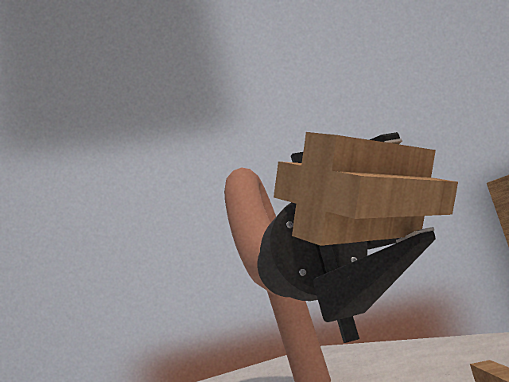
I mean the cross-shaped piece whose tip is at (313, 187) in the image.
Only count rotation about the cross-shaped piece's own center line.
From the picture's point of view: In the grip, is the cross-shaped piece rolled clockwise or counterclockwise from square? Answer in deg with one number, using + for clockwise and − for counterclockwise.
+31

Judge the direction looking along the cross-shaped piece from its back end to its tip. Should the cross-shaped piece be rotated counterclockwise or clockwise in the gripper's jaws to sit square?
clockwise

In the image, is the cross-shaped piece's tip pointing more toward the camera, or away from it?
toward

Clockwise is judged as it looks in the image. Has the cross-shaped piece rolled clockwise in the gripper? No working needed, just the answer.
yes
